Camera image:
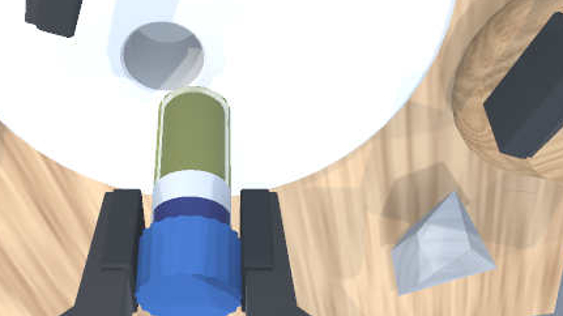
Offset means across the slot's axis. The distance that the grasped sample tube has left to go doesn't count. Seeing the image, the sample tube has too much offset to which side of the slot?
The right
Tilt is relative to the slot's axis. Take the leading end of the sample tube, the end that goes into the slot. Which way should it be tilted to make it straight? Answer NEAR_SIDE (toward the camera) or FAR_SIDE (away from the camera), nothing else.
FAR_SIDE
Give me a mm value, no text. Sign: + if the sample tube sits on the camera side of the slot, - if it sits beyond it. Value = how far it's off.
-6.2
